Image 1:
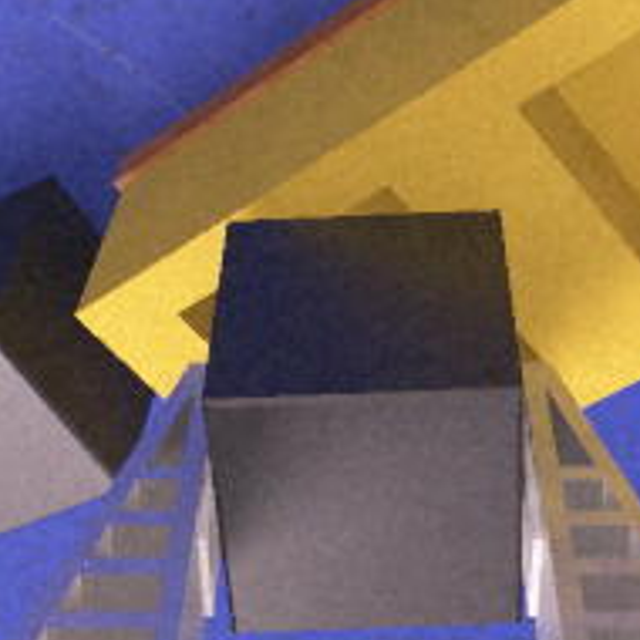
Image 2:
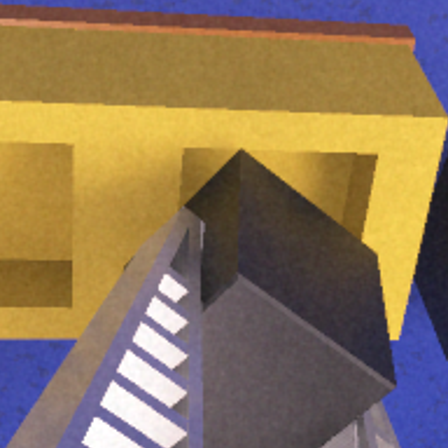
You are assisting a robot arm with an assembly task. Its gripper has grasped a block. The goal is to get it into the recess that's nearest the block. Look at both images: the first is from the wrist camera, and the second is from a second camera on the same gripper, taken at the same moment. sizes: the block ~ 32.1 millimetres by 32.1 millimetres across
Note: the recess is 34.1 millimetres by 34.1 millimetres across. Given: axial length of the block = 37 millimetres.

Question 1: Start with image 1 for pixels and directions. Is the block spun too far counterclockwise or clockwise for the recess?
Clockwise

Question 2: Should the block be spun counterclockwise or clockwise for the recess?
Counterclockwise

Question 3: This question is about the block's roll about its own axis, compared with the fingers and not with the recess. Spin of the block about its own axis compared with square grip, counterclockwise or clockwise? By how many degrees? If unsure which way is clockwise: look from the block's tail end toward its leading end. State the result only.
Counterclockwise, 3°

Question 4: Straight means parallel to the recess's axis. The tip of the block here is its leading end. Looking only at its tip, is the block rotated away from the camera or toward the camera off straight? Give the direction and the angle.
Away from the camera, 6°

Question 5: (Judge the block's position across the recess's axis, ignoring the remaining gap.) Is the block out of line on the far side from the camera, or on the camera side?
On the camera side, 5 mm.

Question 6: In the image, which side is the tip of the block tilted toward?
Left

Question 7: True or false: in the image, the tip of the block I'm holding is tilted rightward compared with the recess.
False
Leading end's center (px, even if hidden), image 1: [370, 326]
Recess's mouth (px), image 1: [364, 342]
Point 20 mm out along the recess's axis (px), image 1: [347, 448]
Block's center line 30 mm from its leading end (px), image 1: [369, 478]
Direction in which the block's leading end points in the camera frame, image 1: [0.00, -0.57, 0.82]
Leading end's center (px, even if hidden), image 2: [250, 257]
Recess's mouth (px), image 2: [270, 233]
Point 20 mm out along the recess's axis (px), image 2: [287, 300]
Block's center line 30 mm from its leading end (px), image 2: [248, 366]
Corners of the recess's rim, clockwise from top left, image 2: [183, 147], [378, 153], [348, 310], [170, 308]
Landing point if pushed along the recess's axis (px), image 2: [248, 248]
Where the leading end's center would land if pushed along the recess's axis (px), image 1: [372, 312]

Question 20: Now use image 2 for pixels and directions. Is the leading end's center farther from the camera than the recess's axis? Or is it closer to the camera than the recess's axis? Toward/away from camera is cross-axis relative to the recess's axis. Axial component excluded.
Farther

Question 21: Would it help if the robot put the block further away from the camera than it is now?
No

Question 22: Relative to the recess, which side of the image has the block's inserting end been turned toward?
Right

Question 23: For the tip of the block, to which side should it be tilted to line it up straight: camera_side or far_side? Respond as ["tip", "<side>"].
["tip", "camera_side"]

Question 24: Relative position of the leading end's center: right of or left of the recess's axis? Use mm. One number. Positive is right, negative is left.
-5

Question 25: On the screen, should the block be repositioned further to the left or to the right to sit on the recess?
It should be repositioned further to the right.
